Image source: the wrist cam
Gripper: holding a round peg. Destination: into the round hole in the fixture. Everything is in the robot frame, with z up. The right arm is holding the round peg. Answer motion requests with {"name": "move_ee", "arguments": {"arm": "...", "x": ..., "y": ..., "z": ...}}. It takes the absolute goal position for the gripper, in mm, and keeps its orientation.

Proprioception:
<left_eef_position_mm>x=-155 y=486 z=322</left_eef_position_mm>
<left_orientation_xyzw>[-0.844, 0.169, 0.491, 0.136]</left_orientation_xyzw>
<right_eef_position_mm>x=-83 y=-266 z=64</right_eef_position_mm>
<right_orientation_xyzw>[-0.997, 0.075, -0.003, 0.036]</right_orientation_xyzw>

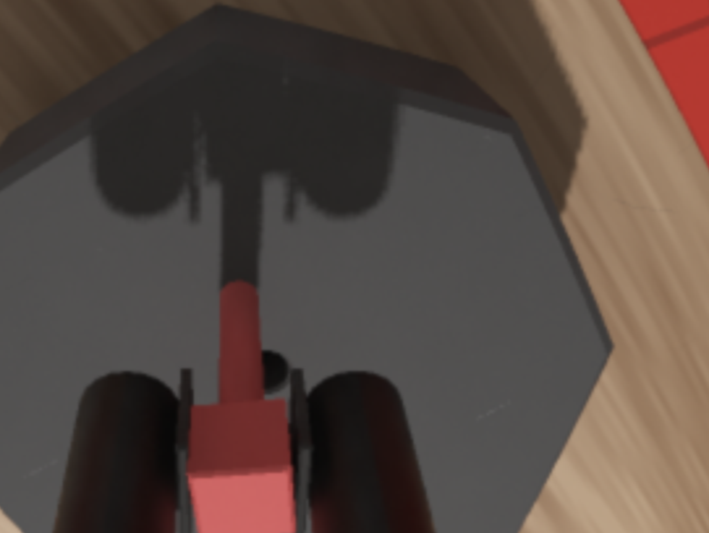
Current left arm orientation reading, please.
[-0.844, 0.169, 0.491, 0.136]

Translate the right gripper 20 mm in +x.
{"name": "move_ee", "arguments": {"arm": "right", "x": -63, "y": -266, "z": 64}}
